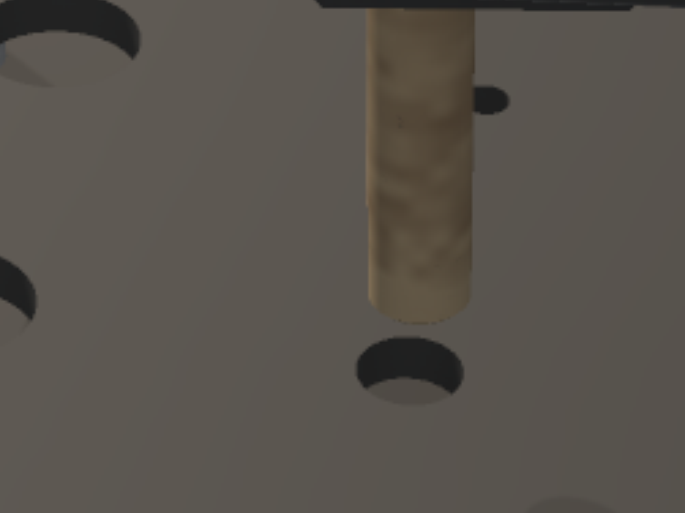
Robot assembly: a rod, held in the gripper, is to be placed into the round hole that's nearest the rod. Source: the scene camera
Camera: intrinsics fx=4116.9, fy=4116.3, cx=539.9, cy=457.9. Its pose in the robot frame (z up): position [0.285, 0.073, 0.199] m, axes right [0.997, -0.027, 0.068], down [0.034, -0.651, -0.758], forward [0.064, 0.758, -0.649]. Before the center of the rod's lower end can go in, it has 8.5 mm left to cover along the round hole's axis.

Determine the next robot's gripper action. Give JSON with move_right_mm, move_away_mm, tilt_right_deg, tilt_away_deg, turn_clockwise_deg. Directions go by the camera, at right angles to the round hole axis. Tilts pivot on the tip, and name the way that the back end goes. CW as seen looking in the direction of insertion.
{"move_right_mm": -0.3, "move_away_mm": 3.2, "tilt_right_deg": 3, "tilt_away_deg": -2, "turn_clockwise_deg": 0}
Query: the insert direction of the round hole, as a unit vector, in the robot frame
[0.00, 0.00, -1.00]
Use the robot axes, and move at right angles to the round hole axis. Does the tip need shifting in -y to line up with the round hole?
No
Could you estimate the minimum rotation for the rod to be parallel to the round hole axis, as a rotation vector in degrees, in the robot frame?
[2, 3, 0]
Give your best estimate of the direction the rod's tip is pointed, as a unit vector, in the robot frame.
[0.05, -0.03, -1.00]
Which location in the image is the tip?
[419, 297]
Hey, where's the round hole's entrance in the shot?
[409, 370]
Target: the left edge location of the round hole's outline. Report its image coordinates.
[355, 367]
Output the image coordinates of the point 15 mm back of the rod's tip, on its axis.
[420, 90]
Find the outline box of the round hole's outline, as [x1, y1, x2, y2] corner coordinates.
[355, 336, 463, 405]
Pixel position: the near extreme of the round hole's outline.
[407, 405]
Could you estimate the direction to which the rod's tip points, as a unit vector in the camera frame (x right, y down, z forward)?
[-0.02, 0.78, 0.62]
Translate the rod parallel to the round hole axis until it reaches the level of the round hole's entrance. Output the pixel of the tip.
[413, 403]
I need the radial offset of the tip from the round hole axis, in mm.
3.2 mm
